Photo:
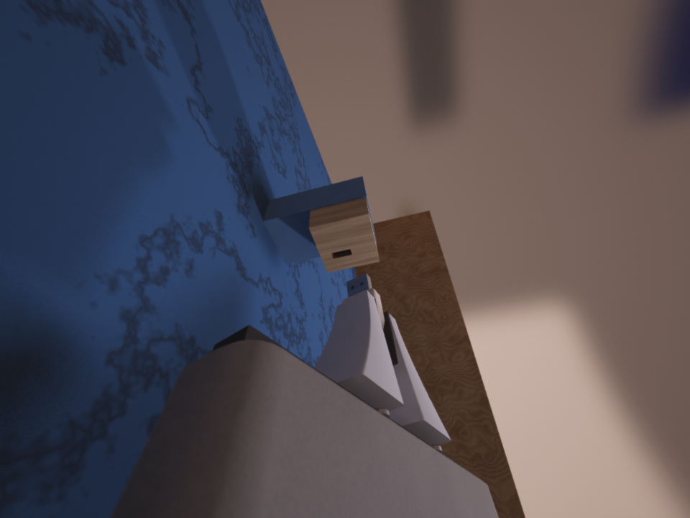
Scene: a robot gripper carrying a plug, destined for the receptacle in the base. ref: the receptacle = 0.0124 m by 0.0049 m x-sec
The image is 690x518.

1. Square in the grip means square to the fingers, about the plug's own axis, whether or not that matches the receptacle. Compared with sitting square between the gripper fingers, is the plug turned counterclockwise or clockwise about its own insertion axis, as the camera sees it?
Clockwise
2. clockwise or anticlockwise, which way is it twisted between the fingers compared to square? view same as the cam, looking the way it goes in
clockwise
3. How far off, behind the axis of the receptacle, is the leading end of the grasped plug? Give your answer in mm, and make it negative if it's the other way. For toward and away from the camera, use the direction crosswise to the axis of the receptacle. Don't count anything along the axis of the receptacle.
-7.2
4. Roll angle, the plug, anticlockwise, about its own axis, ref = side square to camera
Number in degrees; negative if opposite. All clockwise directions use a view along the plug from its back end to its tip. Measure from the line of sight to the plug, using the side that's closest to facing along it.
23
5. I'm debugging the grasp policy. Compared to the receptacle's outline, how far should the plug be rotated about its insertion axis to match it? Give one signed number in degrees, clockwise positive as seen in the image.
16°
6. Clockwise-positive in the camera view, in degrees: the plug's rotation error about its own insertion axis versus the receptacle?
-16°
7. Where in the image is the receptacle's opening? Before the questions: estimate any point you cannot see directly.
(341, 253)
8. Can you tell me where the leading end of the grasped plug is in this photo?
(358, 279)
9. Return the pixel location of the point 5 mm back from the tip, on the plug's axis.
(359, 287)
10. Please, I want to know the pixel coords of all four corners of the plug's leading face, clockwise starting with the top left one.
(346, 281), (366, 272), (370, 277), (350, 286)
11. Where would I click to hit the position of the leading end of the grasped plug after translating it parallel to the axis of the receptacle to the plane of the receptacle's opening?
(354, 243)
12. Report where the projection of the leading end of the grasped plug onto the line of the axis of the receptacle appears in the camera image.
(343, 290)
